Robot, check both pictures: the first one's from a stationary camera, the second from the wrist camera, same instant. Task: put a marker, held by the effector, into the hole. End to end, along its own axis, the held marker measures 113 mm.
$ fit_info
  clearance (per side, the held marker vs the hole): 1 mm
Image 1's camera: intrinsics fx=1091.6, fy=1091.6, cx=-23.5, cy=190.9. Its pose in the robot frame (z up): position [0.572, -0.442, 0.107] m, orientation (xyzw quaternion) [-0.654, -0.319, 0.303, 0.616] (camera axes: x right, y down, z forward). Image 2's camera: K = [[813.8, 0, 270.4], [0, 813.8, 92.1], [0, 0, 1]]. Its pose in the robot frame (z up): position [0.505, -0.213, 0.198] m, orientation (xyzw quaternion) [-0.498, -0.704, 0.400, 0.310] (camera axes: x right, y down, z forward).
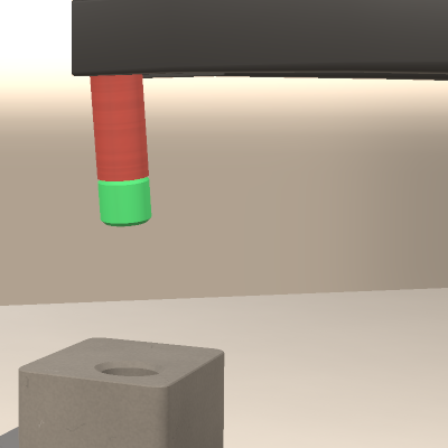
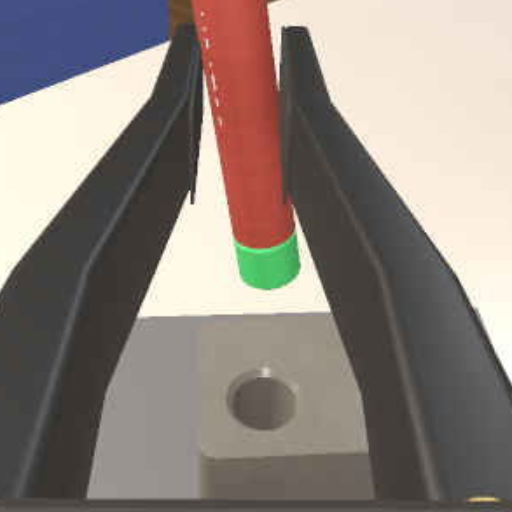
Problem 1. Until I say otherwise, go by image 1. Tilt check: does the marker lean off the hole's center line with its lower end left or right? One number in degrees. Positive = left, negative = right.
-4
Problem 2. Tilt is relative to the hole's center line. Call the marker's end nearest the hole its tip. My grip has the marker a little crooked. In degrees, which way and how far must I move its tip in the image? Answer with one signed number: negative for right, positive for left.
4°
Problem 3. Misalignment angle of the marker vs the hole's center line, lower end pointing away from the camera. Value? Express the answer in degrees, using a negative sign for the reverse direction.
8
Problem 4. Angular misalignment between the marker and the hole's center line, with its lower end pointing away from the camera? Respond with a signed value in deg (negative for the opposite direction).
8
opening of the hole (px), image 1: (129, 368)
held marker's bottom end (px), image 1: (126, 221)
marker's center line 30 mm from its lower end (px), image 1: (117, 100)
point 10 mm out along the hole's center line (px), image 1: (129, 328)
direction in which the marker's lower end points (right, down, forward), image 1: [0.09, 0.98, 0.18]
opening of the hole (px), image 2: (264, 398)
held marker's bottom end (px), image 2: (270, 271)
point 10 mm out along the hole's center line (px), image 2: (266, 367)
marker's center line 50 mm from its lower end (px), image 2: (237, 54)
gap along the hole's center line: 0.0364 m
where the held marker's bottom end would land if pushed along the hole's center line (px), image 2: (264, 394)
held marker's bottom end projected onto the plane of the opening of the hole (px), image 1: (125, 367)
